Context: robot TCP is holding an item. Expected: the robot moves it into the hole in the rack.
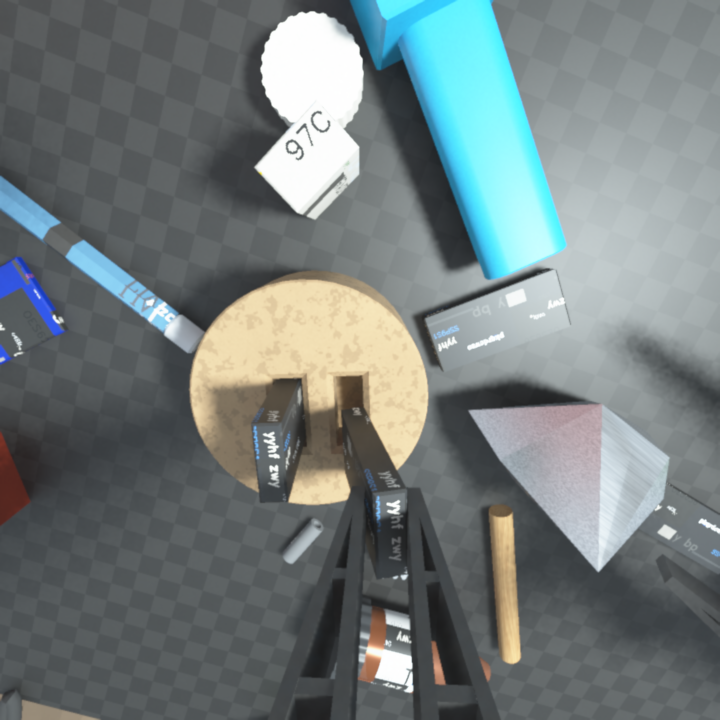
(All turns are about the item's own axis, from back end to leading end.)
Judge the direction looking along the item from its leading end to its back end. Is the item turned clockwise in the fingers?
yes

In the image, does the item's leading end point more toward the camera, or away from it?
away

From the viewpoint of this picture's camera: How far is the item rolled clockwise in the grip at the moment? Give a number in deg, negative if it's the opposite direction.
-2

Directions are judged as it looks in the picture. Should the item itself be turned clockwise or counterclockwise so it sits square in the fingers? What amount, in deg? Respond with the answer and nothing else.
2 deg clockwise
